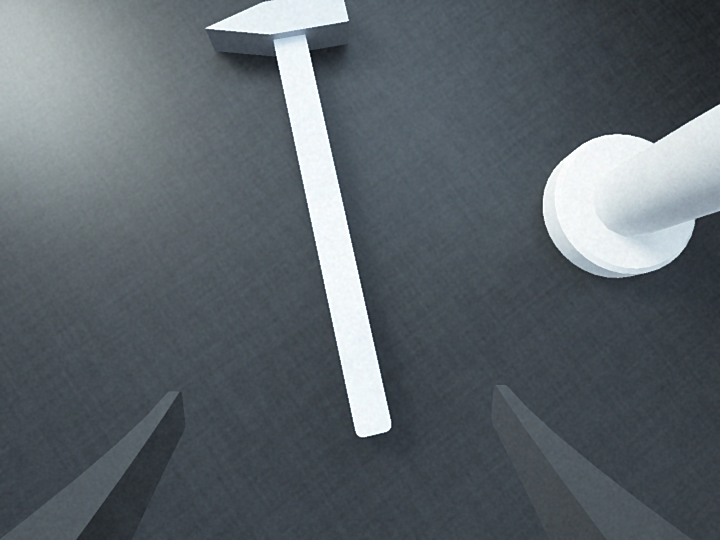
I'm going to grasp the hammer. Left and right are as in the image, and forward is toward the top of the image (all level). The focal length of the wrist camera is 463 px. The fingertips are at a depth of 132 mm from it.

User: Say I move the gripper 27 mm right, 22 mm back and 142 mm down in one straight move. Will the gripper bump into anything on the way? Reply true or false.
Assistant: false
